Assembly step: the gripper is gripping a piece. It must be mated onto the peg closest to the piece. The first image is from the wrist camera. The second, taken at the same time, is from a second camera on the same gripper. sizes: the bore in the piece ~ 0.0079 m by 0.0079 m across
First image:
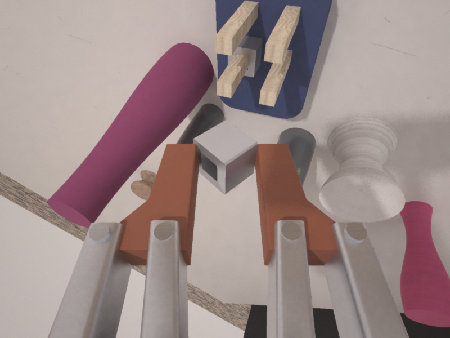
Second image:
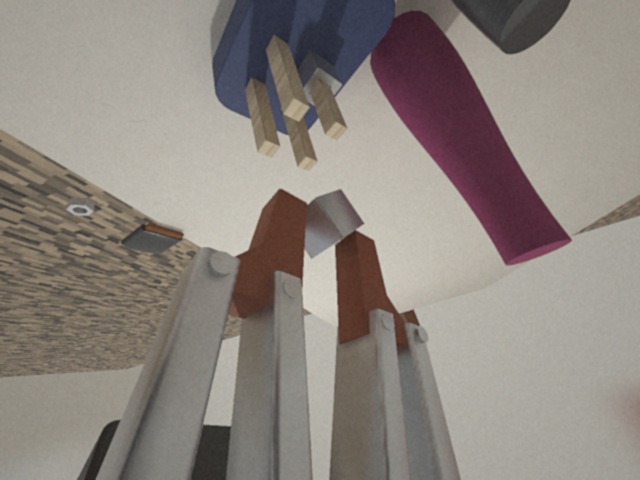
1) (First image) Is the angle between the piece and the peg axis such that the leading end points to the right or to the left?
Right
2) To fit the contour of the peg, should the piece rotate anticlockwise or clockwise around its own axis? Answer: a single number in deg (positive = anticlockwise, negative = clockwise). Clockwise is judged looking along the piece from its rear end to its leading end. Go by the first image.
0
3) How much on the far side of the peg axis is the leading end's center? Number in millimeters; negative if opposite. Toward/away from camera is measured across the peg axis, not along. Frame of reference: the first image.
-5.5
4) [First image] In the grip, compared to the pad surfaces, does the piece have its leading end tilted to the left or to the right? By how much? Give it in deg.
47° right
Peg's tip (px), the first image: [267, 98]
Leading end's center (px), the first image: [240, 147]
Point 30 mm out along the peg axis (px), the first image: [249, 142]
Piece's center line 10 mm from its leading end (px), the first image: [218, 161]
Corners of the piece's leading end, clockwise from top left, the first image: [225, 119], [258, 142], [254, 173], [225, 151]
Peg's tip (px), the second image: [296, 110]
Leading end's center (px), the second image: [314, 205]
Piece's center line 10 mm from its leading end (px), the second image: [331, 230]
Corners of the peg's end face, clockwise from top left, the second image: [294, 98], [309, 107], [298, 121], [283, 113]
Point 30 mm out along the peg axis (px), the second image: [315, 171]
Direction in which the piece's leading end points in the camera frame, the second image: [-0.55, -0.83, 0.05]
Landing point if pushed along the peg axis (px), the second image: [290, 123]
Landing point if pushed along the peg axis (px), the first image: [266, 86]
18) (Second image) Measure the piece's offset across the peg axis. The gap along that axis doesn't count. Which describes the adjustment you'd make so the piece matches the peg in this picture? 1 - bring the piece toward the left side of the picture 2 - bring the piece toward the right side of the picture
2
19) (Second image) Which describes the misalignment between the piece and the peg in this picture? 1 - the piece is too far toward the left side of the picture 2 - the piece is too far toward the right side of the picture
1
